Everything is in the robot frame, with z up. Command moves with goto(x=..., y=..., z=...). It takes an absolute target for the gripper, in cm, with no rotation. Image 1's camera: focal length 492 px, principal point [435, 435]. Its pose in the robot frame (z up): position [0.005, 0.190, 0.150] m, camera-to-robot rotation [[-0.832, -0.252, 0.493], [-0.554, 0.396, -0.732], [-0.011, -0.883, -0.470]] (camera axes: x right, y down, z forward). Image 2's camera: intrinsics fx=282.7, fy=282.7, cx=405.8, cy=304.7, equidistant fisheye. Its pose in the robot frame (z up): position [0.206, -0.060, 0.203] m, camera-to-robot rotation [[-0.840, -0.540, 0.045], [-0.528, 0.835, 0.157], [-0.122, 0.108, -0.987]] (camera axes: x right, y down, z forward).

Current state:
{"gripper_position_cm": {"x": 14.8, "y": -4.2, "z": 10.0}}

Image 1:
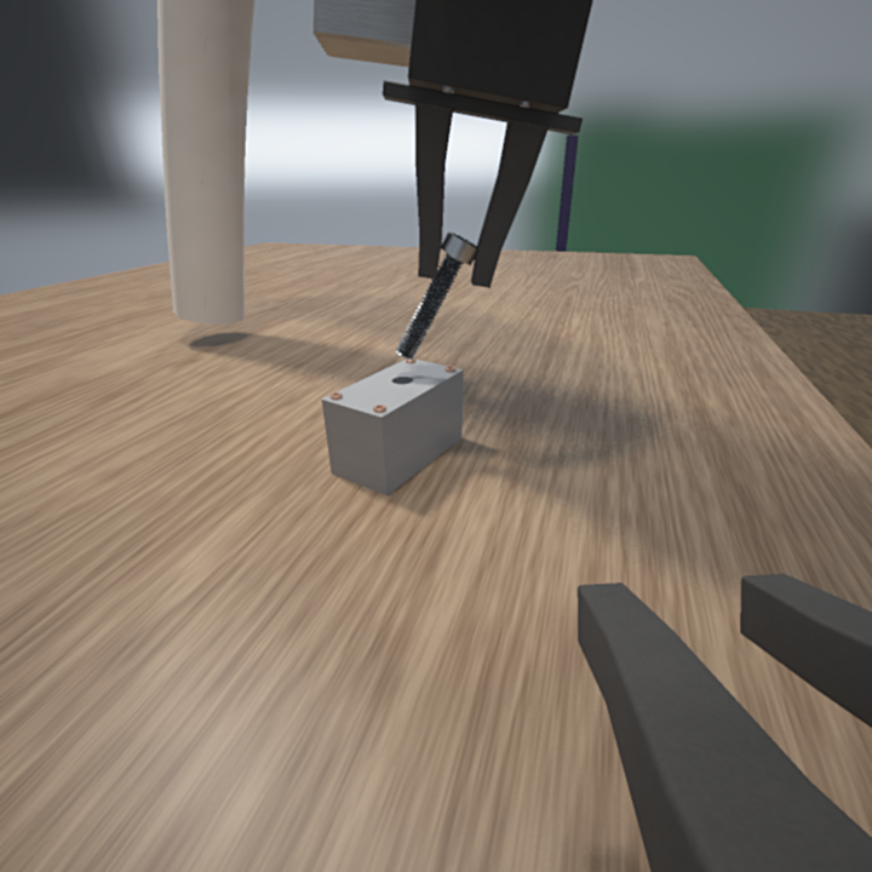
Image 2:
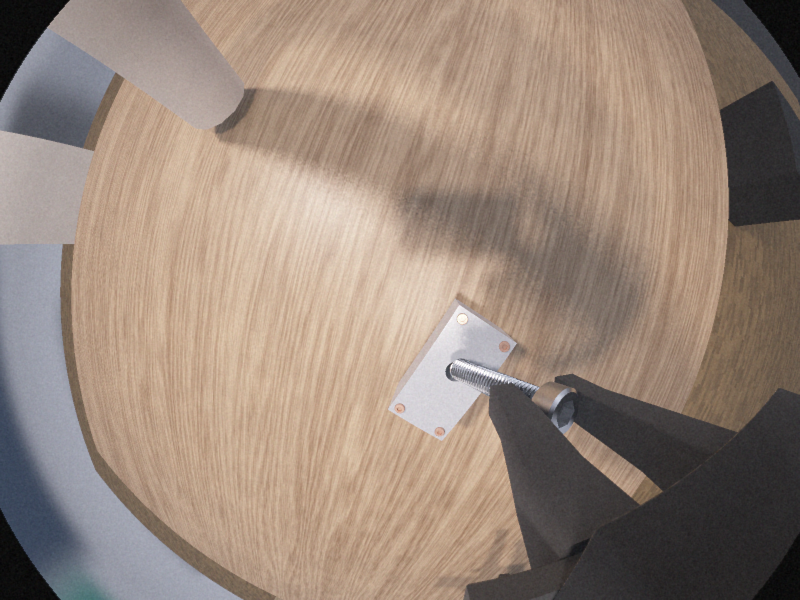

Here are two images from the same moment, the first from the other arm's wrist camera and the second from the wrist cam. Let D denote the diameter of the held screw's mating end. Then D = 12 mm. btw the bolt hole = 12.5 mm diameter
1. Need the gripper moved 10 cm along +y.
goto(x=14.8, y=5.8, z=10.0)
